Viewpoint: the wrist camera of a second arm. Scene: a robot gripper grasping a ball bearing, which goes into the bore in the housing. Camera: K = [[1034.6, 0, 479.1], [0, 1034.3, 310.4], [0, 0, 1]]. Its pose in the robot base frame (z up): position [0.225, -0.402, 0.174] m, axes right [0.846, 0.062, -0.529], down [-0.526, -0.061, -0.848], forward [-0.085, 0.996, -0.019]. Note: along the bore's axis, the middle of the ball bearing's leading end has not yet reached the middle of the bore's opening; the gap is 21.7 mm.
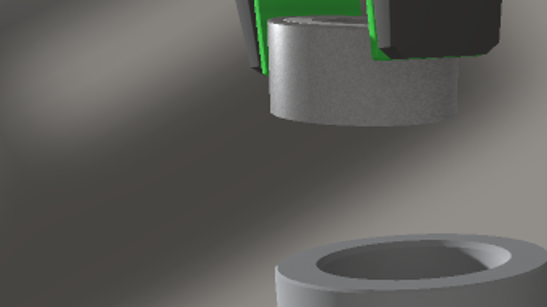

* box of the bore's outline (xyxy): [322, 241, 504, 278]
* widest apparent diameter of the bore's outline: 183 px
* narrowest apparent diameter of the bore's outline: 37 px
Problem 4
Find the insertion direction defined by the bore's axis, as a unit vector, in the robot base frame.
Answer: [-0.50, 0.19, -0.84]
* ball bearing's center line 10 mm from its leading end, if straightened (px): [360, 39]
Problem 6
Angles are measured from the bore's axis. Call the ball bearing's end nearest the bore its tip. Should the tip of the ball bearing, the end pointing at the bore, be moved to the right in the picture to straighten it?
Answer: Yes
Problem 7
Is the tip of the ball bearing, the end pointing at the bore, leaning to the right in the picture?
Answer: No
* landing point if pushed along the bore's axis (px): [373, 260]
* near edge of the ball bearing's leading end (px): [363, 126]
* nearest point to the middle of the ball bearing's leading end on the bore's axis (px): [406, 110]
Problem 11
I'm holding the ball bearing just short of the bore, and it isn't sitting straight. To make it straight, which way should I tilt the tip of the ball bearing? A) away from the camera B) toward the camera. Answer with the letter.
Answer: B
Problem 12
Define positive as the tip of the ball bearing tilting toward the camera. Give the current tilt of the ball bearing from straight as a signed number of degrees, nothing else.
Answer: -5
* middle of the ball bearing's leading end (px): [364, 111]
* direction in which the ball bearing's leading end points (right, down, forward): [-0.03, 0.95, 0.32]
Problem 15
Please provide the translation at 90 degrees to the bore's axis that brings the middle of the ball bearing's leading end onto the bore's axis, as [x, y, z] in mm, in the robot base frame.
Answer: [5.2, 0.7, -3.0]
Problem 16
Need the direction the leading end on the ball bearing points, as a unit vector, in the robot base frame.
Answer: [-0.55, 0.26, -0.79]
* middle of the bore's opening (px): [414, 258]
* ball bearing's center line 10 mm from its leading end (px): [364, 40]
